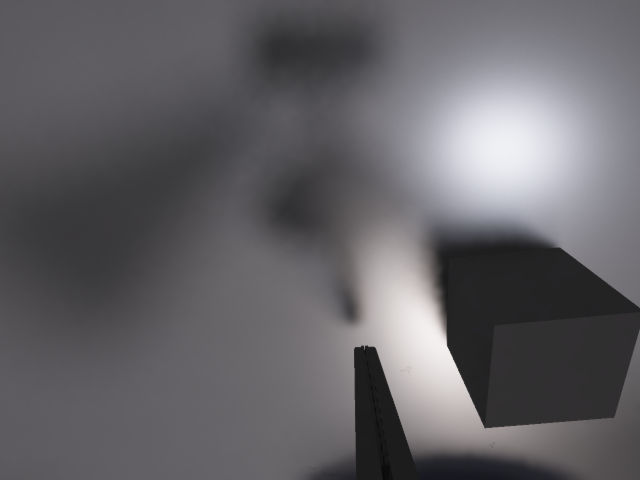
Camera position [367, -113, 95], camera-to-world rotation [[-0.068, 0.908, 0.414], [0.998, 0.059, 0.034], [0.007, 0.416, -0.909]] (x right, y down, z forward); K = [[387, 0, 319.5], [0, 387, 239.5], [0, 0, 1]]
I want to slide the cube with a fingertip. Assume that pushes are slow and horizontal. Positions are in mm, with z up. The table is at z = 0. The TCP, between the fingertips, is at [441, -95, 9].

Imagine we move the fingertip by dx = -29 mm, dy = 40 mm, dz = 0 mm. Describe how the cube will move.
It slides, and turns clockwise by about 45° (seen from above).
